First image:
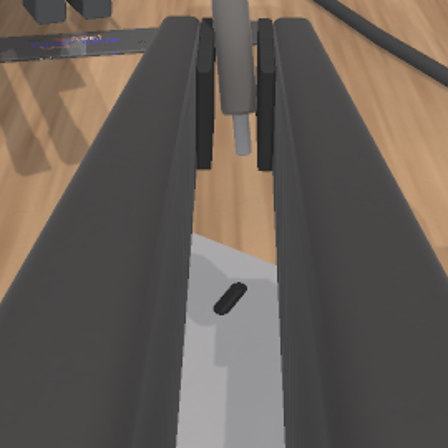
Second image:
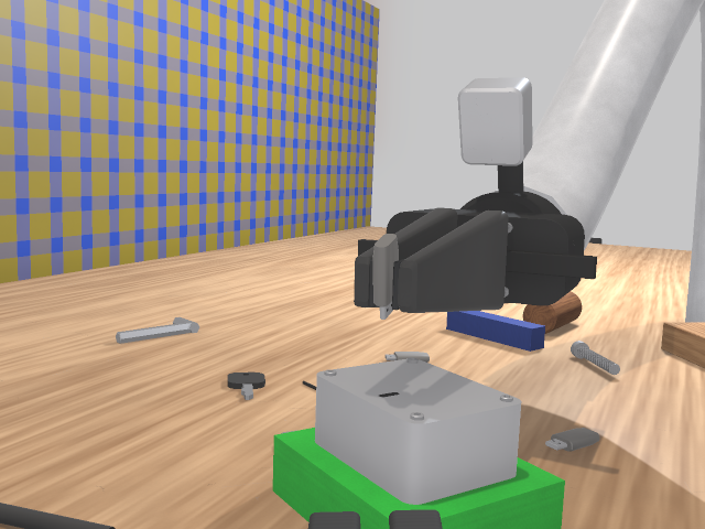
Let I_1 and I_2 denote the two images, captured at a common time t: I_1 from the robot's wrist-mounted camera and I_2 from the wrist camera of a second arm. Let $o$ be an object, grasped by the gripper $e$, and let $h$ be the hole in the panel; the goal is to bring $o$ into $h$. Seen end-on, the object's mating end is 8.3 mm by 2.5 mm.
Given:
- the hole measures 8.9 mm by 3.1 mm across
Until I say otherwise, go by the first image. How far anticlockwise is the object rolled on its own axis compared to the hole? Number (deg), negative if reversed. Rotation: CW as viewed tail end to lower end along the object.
30
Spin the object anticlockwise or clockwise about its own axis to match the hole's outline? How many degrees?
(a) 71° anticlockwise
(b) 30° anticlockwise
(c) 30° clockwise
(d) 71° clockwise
c
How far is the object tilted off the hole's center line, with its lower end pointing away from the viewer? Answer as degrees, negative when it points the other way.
-20
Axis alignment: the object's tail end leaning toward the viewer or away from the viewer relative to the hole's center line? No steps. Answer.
away
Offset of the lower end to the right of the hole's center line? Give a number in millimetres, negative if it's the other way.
2
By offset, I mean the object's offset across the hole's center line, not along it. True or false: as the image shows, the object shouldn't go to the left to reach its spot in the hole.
False
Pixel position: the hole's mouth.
(230,298)
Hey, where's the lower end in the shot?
(243,150)
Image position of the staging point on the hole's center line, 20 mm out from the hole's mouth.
(230,203)
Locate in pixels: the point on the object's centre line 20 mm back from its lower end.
(232,29)
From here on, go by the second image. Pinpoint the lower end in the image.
(386,314)
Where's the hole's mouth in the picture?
(389,394)
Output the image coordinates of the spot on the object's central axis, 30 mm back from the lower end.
(385,241)
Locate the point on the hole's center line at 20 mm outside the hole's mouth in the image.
(391,342)
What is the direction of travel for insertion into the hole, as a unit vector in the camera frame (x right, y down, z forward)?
[-0.04, 0.99, 0.14]
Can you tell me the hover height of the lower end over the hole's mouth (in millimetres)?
30 mm
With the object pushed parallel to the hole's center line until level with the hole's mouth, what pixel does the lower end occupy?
(383,393)
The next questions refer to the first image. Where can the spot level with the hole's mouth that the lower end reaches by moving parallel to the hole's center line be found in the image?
(243,297)
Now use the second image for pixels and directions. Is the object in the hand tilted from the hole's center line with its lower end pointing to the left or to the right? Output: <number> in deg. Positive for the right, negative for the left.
3
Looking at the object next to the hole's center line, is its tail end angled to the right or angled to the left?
left
